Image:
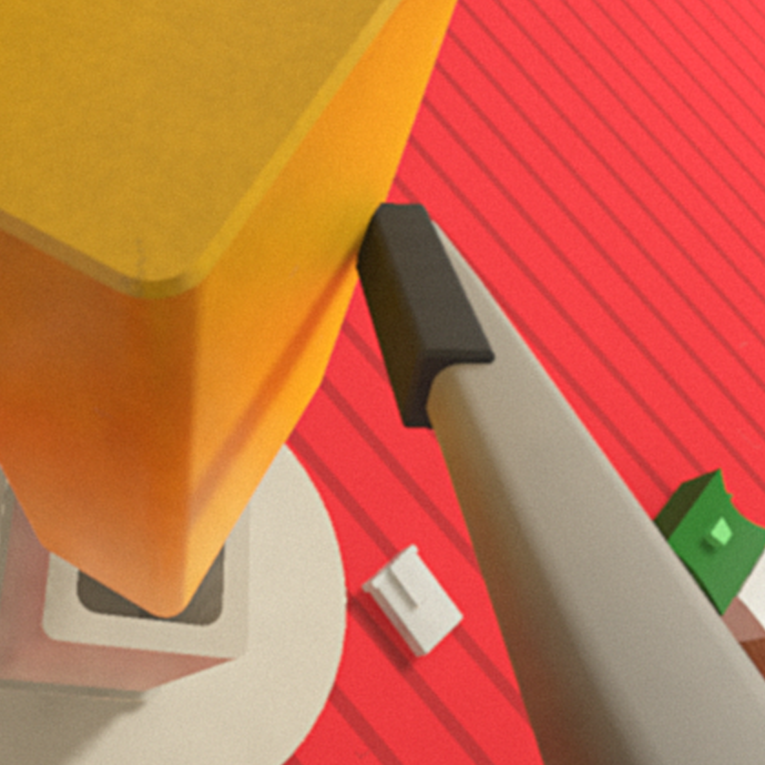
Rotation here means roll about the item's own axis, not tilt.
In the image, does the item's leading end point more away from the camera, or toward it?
away
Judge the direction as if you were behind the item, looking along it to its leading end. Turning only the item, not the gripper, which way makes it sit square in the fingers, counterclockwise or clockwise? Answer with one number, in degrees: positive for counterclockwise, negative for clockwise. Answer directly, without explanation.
31
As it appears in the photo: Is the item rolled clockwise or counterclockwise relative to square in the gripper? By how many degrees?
clockwise, 31 deg
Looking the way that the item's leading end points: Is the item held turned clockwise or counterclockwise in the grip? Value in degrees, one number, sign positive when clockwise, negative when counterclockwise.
31
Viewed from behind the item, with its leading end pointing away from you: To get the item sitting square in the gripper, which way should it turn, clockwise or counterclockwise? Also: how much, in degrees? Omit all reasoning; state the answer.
counterclockwise, 31 deg
